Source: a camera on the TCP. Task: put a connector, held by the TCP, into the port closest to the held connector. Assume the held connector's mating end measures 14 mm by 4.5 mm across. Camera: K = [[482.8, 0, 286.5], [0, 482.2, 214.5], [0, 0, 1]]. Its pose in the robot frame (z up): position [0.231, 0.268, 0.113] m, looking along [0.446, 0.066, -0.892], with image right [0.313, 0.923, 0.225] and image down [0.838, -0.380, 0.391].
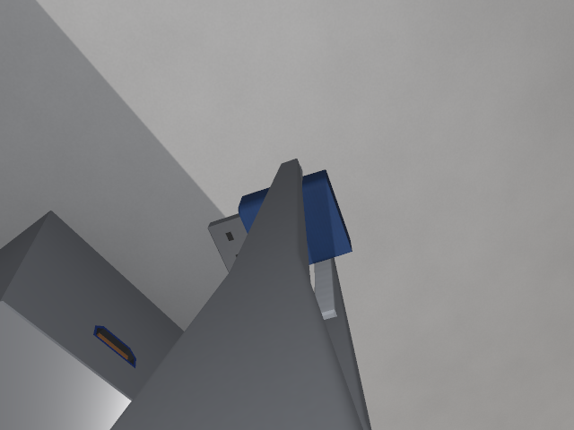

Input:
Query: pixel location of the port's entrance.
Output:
[115, 344]

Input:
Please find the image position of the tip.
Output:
[220, 248]

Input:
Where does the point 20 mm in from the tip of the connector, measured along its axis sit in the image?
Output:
[296, 224]

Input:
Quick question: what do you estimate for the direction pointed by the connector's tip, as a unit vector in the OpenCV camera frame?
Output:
[-0.94, 0.30, 0.18]

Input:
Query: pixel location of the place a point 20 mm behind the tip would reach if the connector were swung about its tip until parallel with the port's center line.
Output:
[285, 199]

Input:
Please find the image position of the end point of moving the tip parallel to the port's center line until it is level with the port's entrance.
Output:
[86, 347]

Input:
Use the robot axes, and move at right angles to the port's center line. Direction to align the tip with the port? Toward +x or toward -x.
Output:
+x

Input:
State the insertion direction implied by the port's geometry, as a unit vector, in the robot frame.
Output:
[0.27, -0.96, 0.00]

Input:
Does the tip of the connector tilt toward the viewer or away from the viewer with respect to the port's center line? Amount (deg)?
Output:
8° away

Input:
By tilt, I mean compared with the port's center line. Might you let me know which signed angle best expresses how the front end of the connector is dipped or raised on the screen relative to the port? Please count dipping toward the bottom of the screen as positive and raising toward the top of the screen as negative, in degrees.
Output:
-19°

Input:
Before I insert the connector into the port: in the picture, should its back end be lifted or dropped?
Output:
Lifted

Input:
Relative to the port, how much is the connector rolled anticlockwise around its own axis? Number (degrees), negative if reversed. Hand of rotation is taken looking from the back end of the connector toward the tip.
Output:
-7

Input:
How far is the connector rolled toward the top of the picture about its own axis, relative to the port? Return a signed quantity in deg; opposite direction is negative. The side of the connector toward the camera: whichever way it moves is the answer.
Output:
7

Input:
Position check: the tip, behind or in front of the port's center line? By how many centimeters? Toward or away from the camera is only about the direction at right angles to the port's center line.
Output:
1.26 cm in front

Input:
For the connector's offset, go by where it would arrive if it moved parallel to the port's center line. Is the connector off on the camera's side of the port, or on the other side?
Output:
the camera's side
